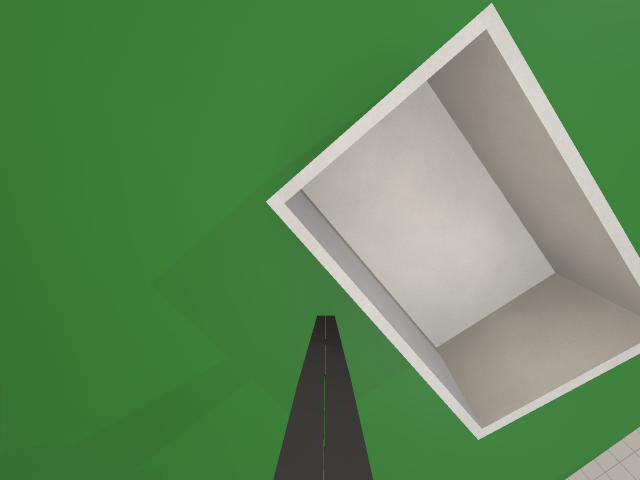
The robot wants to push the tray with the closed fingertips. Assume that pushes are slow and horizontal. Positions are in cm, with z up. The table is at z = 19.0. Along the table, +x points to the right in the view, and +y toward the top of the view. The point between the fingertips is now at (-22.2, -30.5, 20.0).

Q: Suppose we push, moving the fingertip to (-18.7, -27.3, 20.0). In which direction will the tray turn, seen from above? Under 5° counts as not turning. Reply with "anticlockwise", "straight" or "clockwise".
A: straight

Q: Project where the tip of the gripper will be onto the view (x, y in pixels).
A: (399, 262)

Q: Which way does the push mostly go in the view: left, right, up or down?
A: right

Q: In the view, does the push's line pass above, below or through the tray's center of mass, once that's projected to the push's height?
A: Through it

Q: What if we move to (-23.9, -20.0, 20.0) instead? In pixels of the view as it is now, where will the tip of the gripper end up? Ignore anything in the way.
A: (284, 96)
